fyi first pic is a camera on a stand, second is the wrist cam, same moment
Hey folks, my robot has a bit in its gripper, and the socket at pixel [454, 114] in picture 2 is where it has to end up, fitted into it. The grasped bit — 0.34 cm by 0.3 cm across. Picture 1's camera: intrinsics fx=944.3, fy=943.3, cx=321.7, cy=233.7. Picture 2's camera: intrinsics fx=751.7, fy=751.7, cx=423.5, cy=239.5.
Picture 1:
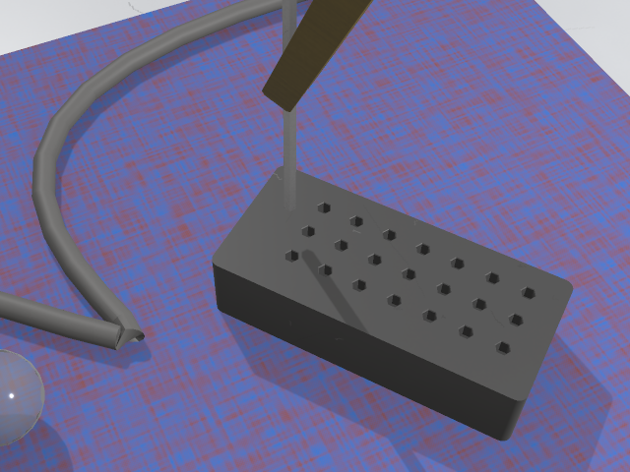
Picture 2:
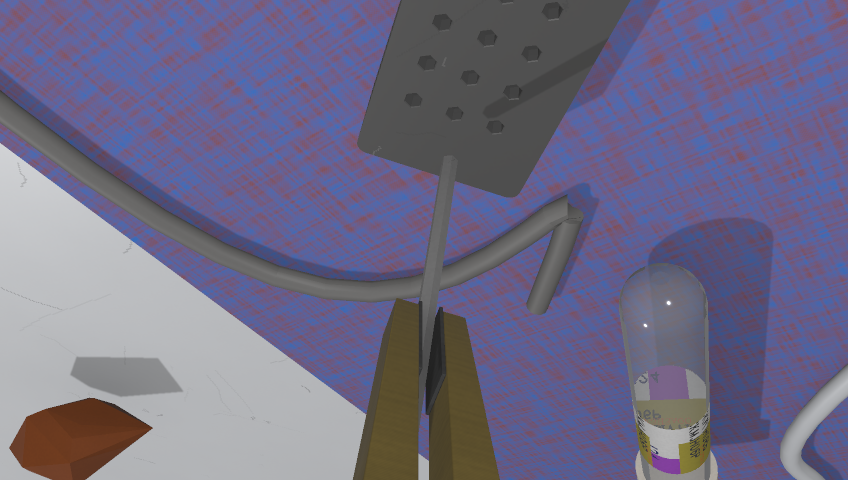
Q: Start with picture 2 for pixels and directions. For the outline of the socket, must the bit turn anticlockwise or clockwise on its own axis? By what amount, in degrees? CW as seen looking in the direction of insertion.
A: 0°
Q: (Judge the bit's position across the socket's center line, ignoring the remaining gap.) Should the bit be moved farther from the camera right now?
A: No
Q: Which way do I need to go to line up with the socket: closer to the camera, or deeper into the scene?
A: Closer to the camera.
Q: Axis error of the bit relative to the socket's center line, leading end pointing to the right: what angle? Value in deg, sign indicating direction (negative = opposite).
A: 0
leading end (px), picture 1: (289, 206)
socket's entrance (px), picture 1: (308, 231)
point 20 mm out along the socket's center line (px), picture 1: (309, 181)
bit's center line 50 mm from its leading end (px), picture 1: (289, 58)
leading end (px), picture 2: (449, 160)
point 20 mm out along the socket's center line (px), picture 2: (444, 178)
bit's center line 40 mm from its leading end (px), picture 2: (425, 315)
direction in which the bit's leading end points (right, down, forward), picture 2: [0.12, -0.73, 0.67]
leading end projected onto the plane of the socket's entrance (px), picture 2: (454, 132)
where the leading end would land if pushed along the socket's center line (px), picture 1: (289, 228)
